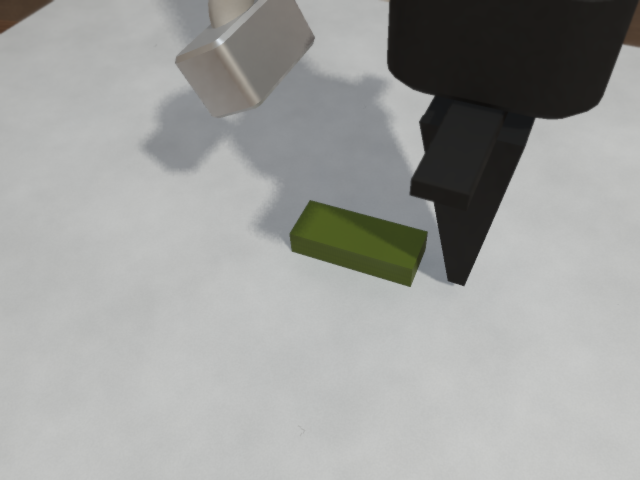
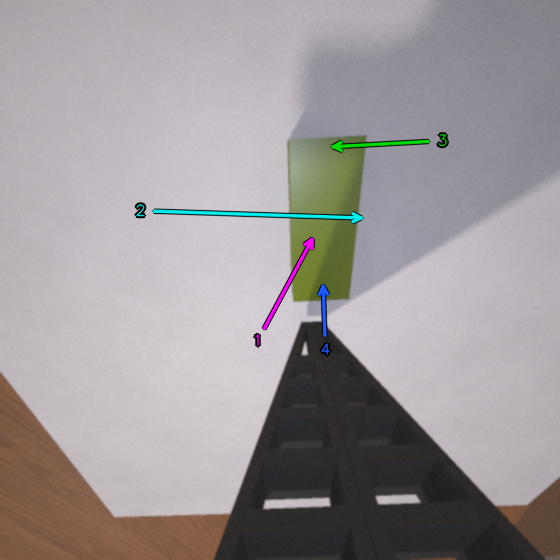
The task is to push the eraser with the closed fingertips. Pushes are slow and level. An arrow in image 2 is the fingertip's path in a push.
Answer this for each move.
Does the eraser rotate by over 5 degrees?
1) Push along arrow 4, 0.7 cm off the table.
No
